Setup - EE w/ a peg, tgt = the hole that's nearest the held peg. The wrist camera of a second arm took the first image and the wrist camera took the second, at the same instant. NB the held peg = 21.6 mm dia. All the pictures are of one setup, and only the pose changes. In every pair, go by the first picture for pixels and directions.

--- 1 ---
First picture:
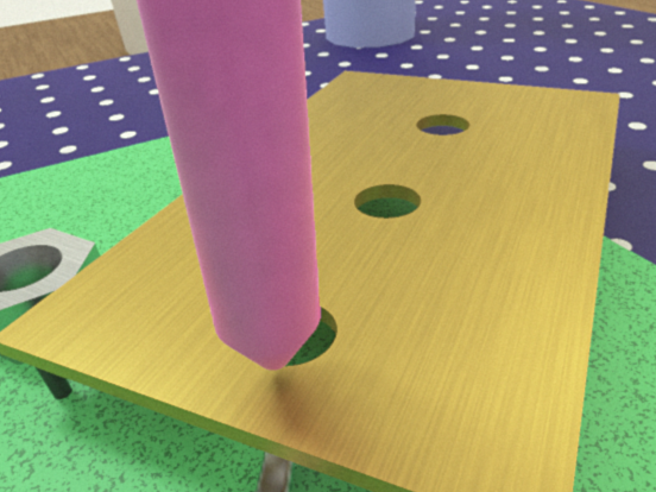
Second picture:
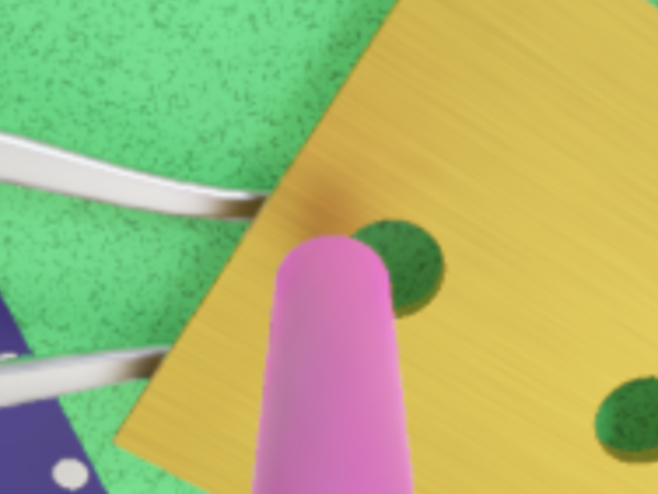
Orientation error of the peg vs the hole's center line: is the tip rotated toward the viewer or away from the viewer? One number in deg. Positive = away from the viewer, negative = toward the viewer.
1

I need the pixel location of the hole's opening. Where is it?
(291, 332)

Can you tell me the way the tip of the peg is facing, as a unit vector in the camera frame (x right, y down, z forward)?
[0.00, 0.78, 0.63]

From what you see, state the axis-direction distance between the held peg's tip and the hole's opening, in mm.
4.0 mm

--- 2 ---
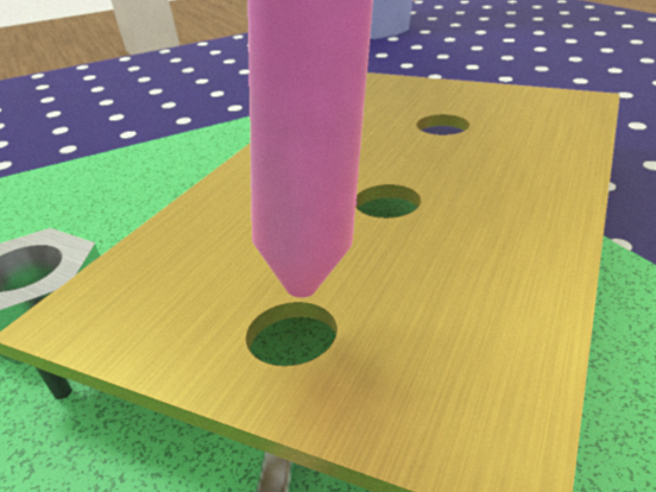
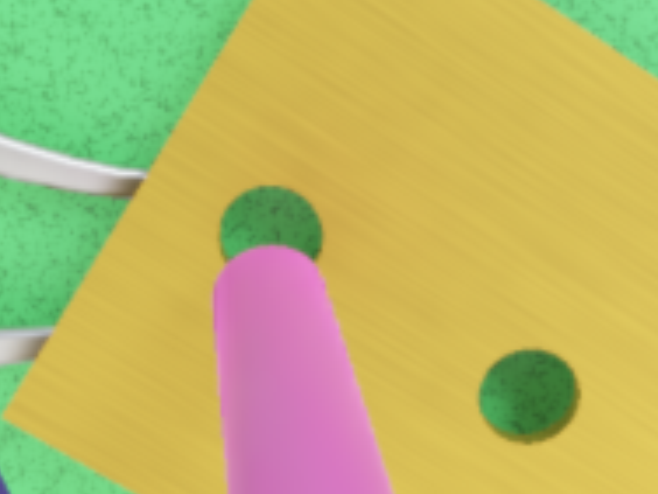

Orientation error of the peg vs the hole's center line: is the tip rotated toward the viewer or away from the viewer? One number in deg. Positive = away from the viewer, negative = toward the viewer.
-8

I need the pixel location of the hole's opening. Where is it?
(291, 332)

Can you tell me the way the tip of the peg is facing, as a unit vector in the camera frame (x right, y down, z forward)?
[-0.08, 0.87, 0.49]

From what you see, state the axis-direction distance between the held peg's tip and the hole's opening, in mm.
13.1 mm

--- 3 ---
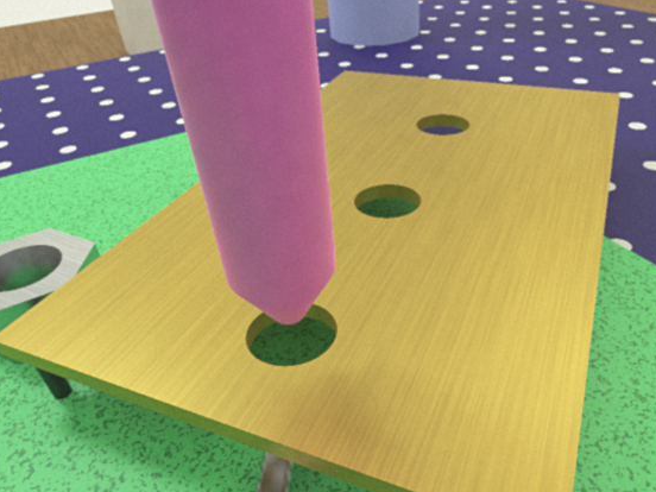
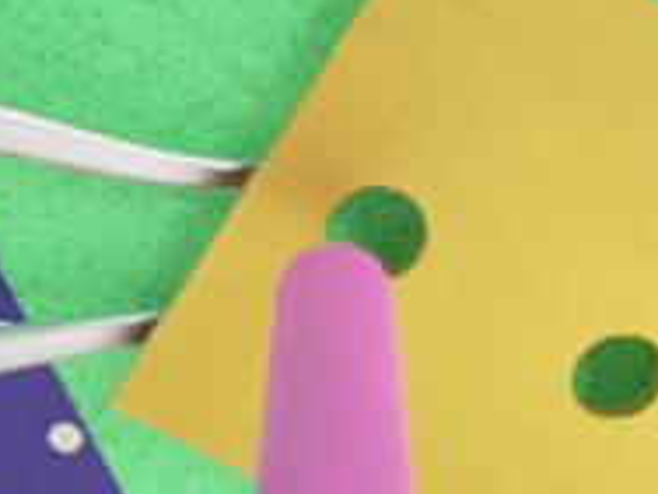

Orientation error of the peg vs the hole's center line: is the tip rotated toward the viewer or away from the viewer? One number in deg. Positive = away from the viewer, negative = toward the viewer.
2

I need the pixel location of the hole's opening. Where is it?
(291, 332)

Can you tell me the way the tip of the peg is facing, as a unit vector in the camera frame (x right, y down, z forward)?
[0.04, 0.75, 0.65]

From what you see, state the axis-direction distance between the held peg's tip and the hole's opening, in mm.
14.4 mm

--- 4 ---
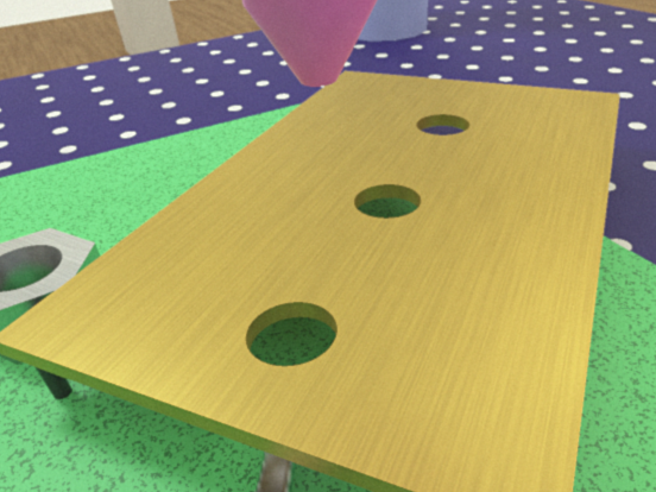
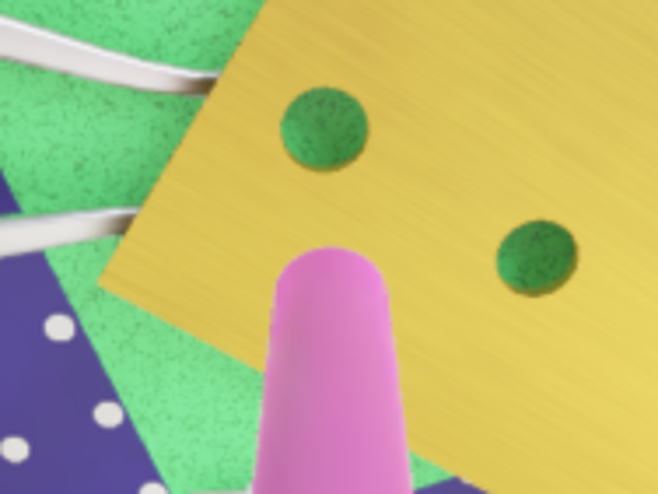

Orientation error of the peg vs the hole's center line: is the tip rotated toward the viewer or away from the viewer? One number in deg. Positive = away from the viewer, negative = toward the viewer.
2

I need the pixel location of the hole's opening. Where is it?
(291, 332)

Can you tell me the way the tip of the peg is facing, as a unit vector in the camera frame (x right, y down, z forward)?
[0.04, 0.75, 0.66]

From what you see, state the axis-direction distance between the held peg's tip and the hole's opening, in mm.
59.4 mm
